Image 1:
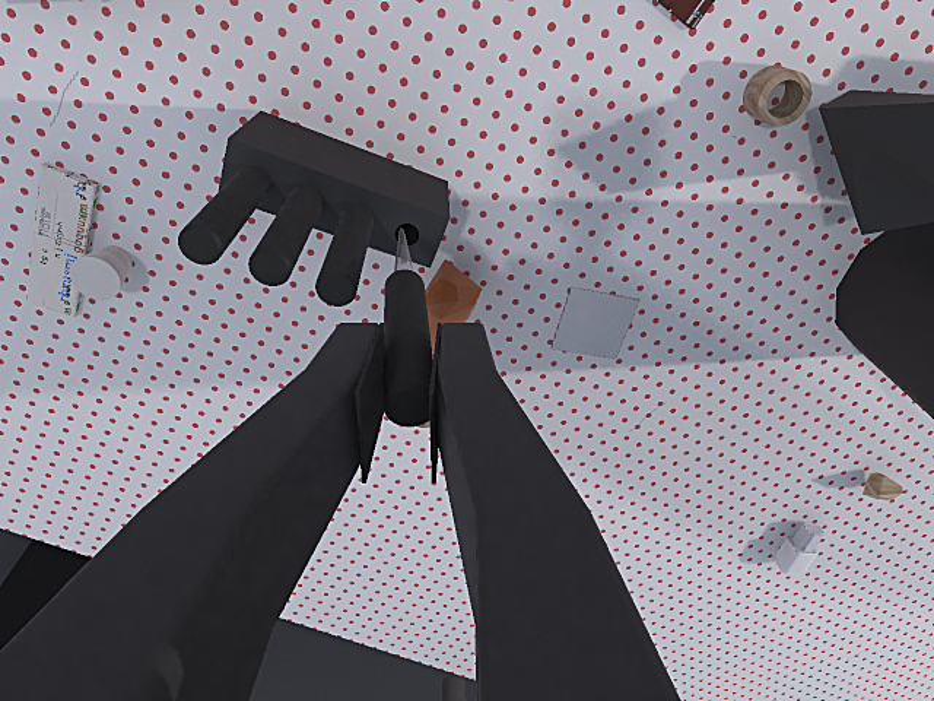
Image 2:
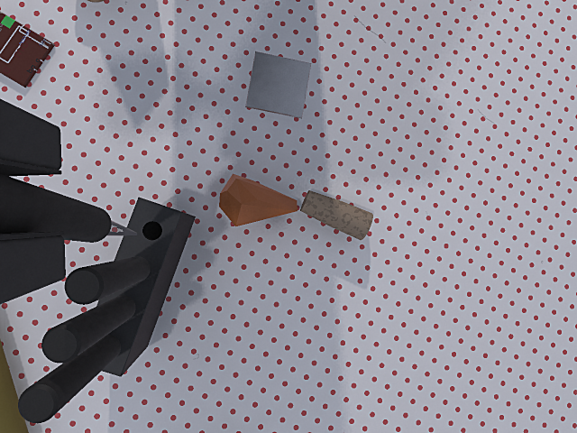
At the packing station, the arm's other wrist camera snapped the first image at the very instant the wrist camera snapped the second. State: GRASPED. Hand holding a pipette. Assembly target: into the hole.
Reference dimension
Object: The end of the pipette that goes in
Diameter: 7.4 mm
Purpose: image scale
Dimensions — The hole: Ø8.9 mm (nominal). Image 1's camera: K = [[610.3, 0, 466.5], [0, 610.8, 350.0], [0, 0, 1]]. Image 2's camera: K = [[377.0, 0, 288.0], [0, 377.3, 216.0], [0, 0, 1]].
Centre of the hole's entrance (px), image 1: (406, 234)
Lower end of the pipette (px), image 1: (401, 230)
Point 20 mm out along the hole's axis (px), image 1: (404, 256)
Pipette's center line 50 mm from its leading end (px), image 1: (404, 294)
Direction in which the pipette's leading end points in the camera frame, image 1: [-0.11, -0.53, 0.84]
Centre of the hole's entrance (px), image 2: (152, 230)
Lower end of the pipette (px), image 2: (135, 233)
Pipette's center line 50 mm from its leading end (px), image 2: (87, 223)
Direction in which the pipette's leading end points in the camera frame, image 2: [-0.10, 0.11, 0.99]
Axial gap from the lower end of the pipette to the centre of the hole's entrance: 9 mm
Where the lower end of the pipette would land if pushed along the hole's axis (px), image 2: (141, 233)
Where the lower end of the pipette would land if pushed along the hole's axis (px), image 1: (402, 221)
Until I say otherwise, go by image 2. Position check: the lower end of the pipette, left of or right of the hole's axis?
Left
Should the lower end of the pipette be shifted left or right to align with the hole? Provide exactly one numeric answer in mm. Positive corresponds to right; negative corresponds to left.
5
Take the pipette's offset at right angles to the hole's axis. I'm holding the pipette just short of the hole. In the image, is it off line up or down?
down
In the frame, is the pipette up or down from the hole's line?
It's down from the line in the frame.
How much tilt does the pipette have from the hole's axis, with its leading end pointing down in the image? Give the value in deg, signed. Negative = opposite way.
4
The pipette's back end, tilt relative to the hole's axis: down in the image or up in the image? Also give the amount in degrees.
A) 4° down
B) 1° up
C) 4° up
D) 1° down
C
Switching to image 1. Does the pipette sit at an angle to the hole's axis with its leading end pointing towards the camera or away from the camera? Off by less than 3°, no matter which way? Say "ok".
ok
